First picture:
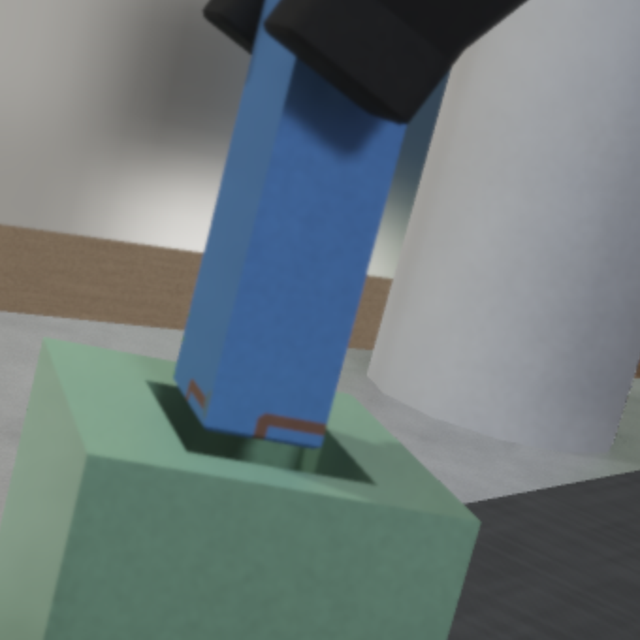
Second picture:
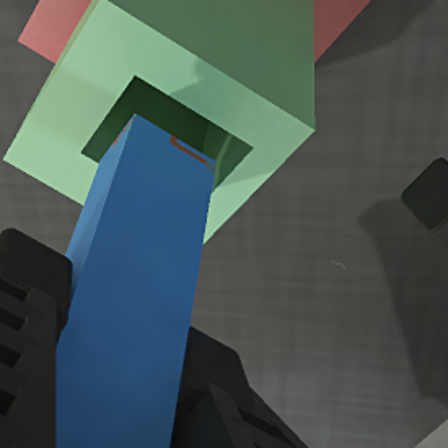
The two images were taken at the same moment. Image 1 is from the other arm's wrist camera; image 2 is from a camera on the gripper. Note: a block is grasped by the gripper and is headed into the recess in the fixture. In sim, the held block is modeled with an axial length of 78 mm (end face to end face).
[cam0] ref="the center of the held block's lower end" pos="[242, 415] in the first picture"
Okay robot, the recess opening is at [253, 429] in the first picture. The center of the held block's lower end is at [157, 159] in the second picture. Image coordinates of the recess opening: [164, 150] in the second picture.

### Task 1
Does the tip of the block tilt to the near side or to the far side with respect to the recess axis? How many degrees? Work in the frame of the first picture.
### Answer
Far side, 0.2 degrees
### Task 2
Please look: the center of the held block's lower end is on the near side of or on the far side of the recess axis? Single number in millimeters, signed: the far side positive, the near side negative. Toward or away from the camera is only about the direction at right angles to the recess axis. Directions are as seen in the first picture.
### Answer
-0.3
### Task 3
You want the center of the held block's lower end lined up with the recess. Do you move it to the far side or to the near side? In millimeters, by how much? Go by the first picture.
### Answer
Far side, 0.3 mm
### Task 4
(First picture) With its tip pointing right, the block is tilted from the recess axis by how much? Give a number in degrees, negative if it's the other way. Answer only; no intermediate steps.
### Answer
0.1
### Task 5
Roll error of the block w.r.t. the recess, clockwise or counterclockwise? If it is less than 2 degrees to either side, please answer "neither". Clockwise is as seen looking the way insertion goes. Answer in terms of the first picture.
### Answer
neither
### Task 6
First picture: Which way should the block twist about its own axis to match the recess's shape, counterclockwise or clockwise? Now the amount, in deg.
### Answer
0.0 degrees
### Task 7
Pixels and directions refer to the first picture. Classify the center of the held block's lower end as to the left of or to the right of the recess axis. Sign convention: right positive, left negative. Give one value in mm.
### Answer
-1.4
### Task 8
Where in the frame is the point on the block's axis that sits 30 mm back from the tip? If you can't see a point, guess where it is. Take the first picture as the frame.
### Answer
[319, 112]
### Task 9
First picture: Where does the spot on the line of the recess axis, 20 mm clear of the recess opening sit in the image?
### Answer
[304, 231]
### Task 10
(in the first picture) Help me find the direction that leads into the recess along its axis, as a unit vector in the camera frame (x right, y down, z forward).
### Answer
[-0.22, 0.96, 0.17]
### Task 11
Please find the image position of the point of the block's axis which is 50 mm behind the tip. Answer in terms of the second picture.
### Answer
[86, 424]
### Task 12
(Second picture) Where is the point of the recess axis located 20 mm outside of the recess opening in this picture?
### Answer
[142, 231]
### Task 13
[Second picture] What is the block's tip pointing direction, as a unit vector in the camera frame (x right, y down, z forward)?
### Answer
[0.21, -0.61, 0.76]
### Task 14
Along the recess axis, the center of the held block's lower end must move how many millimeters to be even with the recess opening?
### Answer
1.2 mm
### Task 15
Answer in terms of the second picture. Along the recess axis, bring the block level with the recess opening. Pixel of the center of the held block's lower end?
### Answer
[158, 155]
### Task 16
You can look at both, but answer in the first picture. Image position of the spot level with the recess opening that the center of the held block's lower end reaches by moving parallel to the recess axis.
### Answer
[239, 426]
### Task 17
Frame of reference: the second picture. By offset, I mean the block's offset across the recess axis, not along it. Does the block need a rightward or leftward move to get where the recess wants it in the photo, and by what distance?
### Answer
Rightward, 0.6 mm
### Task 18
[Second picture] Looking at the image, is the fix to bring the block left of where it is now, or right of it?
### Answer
The fix is to bring it right.
